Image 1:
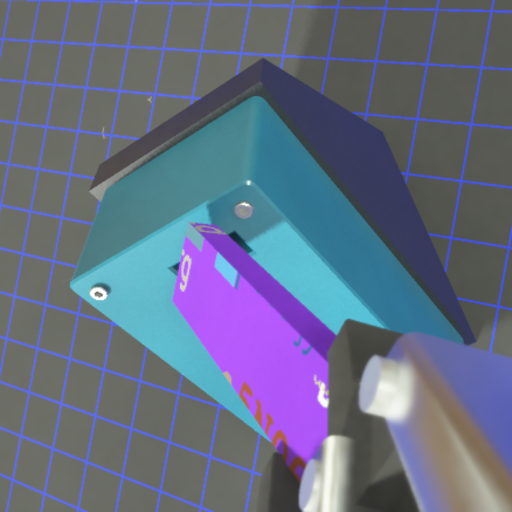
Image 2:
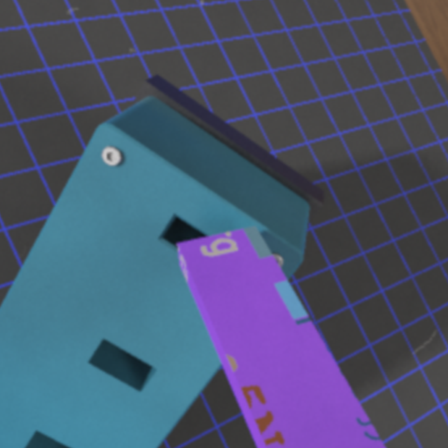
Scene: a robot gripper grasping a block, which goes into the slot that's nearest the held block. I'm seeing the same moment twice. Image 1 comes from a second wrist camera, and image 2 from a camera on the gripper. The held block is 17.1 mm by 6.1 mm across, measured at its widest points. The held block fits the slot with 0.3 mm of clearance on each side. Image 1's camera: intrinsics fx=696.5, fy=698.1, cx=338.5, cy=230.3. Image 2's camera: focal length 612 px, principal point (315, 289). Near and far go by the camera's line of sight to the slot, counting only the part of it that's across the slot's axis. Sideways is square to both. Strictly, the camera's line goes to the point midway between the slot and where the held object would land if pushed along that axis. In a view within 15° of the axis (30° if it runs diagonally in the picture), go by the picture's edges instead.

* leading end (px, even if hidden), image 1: (193, 261)
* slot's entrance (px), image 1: (212, 260)
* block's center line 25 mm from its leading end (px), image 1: (235, 310)
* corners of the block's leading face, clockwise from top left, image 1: (189, 224), (211, 226), (196, 297), (174, 296)
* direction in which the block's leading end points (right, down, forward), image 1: [-0.47, -0.31, 0.83]
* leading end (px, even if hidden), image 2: (216, 243)
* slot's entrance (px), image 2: (202, 249)
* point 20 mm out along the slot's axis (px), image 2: (182, 288)
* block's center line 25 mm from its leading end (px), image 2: (257, 324)
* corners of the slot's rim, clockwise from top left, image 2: (175, 216), (242, 259), (227, 280), (161, 239)
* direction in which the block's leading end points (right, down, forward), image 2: [-0.41, -0.66, 0.63]
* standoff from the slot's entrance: 7 mm
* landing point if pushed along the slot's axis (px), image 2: (222, 231)
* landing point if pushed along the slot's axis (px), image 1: (197, 239)

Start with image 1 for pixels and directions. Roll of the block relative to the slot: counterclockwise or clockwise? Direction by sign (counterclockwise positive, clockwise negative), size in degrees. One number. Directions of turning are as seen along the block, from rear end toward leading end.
35

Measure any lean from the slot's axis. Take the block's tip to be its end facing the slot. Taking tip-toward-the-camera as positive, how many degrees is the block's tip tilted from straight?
-25 degrees

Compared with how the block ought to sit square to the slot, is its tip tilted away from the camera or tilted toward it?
Away from the camera

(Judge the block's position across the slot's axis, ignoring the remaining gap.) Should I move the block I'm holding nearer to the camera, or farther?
I should move it farther.

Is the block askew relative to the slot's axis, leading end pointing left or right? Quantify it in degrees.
21° left

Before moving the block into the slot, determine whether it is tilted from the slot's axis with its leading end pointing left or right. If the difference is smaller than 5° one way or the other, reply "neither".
left

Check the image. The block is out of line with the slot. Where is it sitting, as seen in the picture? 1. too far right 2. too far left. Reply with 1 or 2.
2

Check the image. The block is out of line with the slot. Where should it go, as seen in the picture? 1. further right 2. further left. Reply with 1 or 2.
1
